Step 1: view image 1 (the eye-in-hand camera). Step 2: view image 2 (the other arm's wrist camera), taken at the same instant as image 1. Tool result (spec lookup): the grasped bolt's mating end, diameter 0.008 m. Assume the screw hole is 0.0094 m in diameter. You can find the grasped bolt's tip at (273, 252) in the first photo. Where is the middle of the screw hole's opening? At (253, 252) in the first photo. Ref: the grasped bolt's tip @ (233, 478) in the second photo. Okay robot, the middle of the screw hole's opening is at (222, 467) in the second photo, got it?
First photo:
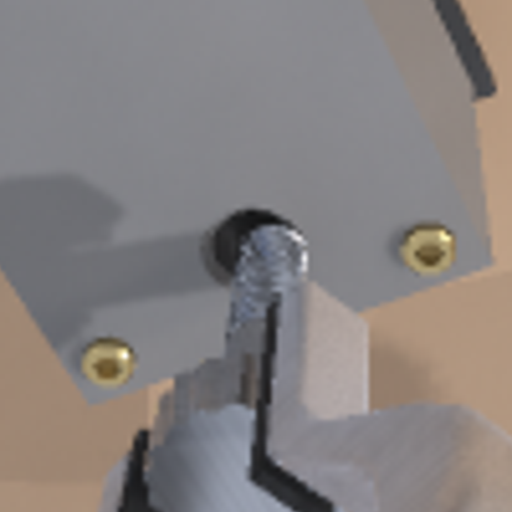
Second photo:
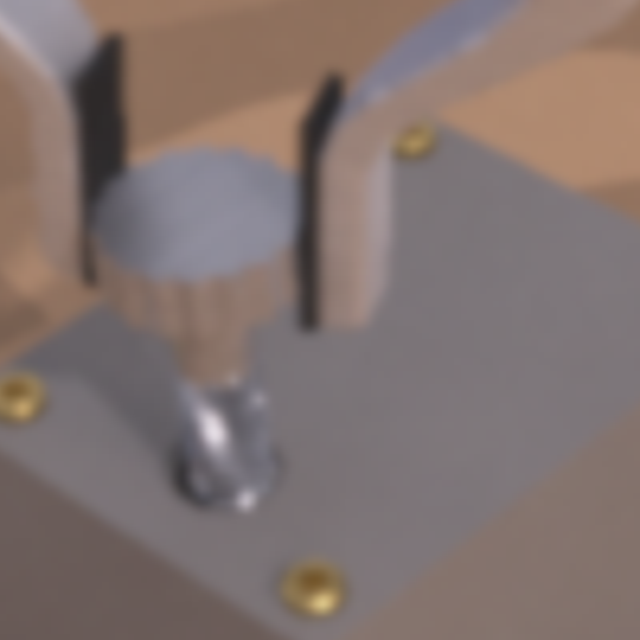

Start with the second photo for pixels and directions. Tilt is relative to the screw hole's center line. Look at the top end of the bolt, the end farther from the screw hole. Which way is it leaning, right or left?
Left

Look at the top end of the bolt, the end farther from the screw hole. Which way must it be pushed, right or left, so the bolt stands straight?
Right

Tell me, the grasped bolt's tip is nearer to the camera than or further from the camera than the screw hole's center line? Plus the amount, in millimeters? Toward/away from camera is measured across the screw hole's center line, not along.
nearer, 2.0 mm

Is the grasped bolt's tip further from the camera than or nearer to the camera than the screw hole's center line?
nearer

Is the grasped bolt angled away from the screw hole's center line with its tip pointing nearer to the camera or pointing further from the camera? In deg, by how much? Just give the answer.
further, 1 deg

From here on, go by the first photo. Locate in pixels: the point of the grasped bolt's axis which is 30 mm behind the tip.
(250, 467)

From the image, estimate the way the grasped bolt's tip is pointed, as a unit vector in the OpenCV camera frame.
[0.01, -0.43, 0.90]

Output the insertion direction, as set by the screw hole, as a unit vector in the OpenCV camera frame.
[0.01, -0.39, 0.92]

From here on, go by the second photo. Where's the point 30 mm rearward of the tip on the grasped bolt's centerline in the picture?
(200, 228)

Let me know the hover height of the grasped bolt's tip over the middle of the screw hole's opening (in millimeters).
0.3 mm

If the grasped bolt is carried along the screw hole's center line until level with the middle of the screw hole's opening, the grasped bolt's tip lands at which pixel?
(233, 481)

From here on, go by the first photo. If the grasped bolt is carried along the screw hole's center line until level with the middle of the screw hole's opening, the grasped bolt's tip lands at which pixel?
(273, 250)
